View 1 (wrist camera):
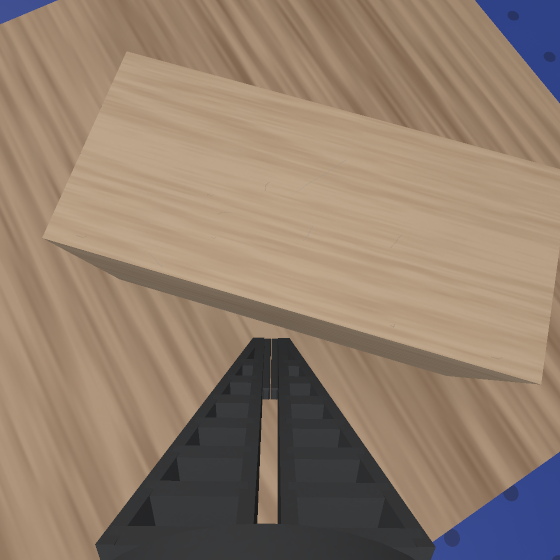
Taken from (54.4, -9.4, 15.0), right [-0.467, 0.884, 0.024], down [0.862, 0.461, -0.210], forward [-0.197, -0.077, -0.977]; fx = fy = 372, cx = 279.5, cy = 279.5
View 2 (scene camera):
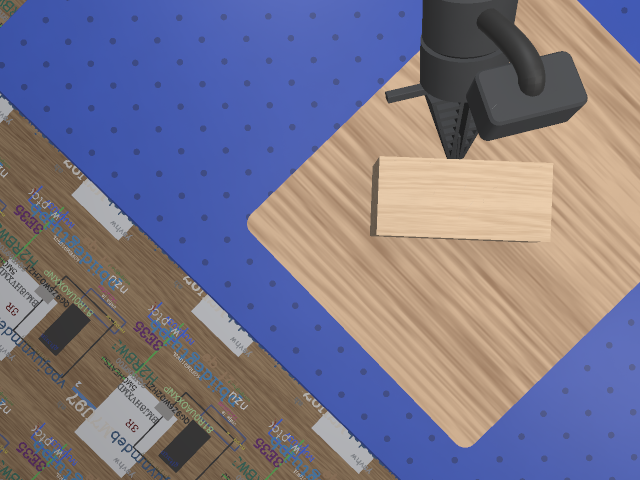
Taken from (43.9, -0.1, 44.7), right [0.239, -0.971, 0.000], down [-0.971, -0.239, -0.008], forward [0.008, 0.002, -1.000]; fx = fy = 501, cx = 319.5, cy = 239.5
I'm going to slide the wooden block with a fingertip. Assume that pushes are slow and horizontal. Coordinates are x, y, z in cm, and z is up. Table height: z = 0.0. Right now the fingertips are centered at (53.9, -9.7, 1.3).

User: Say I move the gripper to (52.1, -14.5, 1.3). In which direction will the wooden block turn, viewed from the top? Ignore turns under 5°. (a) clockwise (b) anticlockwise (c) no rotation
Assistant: a

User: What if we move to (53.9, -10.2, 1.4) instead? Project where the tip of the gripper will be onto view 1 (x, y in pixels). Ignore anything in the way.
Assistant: (256, 335)

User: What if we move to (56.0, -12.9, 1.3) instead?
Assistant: (163, 351)

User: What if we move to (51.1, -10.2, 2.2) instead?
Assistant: (293, 265)

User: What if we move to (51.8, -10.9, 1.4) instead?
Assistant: (268, 278)
